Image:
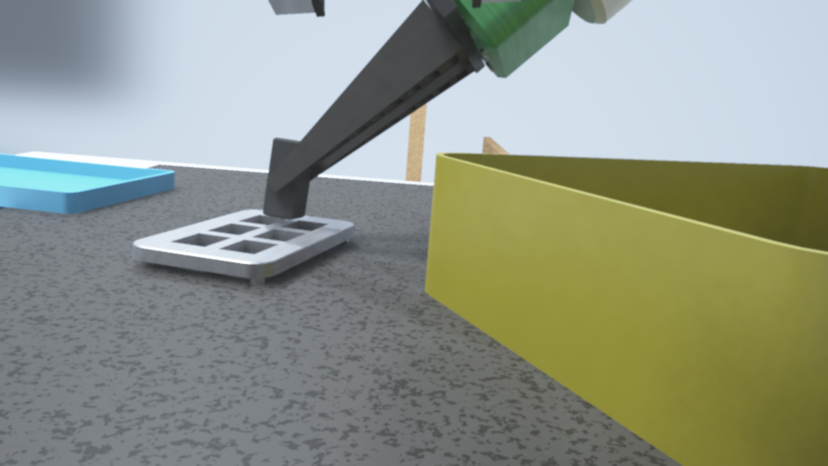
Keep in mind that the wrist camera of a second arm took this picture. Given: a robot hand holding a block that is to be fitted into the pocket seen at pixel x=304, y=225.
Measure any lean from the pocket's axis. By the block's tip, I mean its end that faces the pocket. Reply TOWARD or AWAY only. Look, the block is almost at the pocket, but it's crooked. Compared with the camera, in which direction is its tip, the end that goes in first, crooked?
TOWARD
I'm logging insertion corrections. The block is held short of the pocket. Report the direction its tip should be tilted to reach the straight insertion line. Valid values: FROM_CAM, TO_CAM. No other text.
FROM_CAM
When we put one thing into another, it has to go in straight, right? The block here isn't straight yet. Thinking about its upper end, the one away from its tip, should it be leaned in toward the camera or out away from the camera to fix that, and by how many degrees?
In toward the camera, 4 degrees.
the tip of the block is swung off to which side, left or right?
left
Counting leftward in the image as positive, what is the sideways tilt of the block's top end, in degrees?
-6°
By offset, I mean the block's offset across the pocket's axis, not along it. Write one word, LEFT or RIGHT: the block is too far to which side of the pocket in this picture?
LEFT
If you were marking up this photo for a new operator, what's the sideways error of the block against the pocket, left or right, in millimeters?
Left, 9 mm
